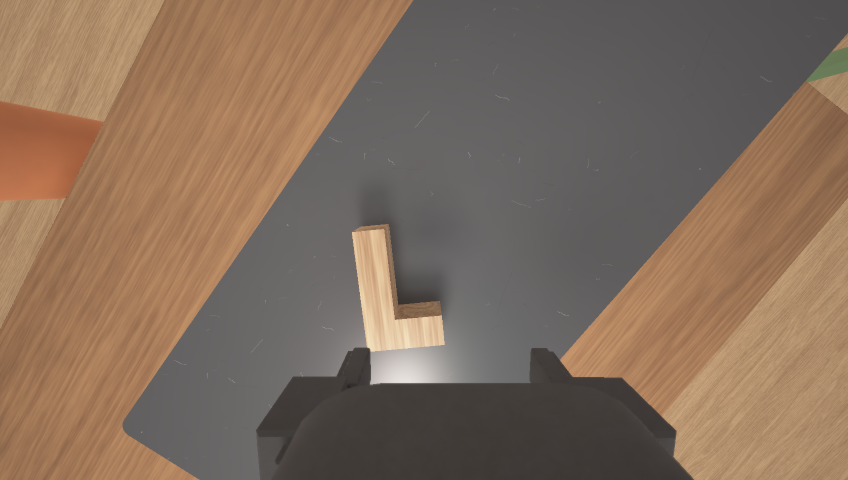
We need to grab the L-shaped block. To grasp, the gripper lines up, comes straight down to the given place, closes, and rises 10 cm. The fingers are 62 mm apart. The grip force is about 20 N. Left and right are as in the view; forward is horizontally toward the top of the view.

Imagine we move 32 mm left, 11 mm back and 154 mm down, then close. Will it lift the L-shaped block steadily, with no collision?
Yes

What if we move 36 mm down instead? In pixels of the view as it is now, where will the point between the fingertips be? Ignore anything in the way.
[444, 326]

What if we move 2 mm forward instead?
[450, 359]

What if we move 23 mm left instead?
[390, 364]
